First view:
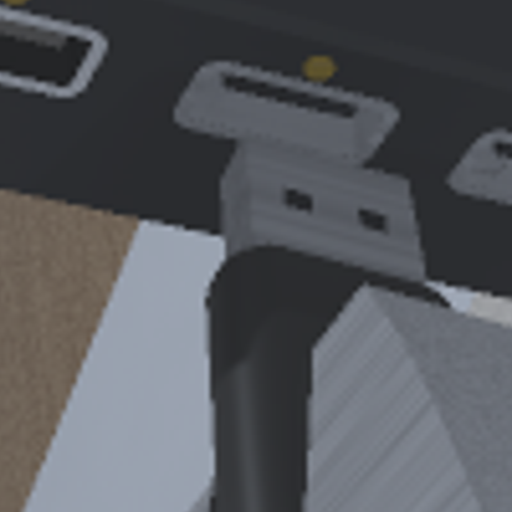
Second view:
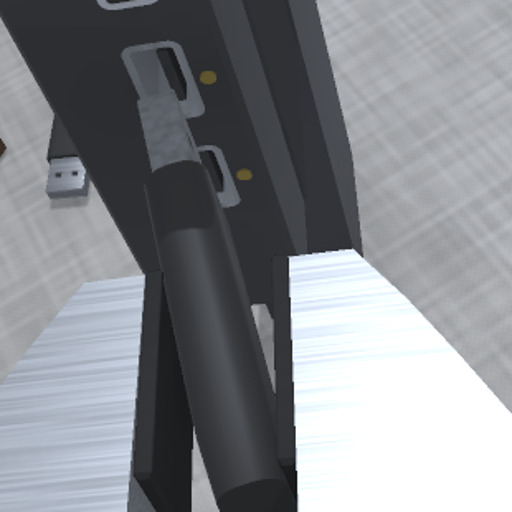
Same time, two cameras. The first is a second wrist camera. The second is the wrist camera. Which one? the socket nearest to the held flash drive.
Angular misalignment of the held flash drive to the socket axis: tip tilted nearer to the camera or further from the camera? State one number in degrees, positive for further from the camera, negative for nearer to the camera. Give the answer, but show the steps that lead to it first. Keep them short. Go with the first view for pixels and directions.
Tip at (314, 179)
10 mm back along its center line: (327, 280)
If it were straight, that would be at (322, 304)
The difference has a component of 20.1 px nearer to the camera
At about 9.15 px/mm, that's 20.1 / 9.15 = 2.2 mm
Its rear end leans asin(2.2 / 10) = 13° that way, so its tip points further from the camera
So: 13
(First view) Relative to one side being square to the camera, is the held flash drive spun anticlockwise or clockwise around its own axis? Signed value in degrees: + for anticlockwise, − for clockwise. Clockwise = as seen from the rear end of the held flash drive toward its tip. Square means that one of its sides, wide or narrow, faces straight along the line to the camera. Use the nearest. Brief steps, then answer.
Across its tip, its midline runs from (231, 156) to (395, 202)
Square to the camera, that would run from (225, 192) to (403, 167)
So it's rolled about 29° clockwise
So: -29
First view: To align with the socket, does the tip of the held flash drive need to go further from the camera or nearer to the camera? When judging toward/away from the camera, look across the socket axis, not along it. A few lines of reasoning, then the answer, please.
The first view: tip at (314, 179), socket at (286, 114)
The second view: tip at (168, 126), socket at (164, 82)
Let g be the gap along the axis, d the offset away from the first view's camera, and s the offset to the right in the first view
s ≈ 1.6 mm
In the first view it looks 4.5 mm out along the axis: 0.77 g + 0.64 d = 4.5
In the second view it looks 0.6 mm across the axis (right is positive): -0.74 d + 0.67 s = 0.6
Solving: g = 5.3 mm, d = 0.6 mm
So: nearer
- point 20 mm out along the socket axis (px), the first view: (300, 364)
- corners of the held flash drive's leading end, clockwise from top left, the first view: (244, 131), (409, 178), (382, 226), (218, 181)
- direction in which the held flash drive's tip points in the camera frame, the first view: [-0.11, -0.54, 0.83]
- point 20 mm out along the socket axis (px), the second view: (160, 226)
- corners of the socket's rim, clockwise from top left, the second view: (128, 52), (172, 45), (198, 111), (157, 117)
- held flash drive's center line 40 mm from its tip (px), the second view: (242, 436)
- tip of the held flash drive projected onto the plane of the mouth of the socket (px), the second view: (169, 91)
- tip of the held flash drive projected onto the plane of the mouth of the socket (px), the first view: (310, 118)
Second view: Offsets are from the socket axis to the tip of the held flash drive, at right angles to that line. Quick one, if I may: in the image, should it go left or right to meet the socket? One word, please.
left
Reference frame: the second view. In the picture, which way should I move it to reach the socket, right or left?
left
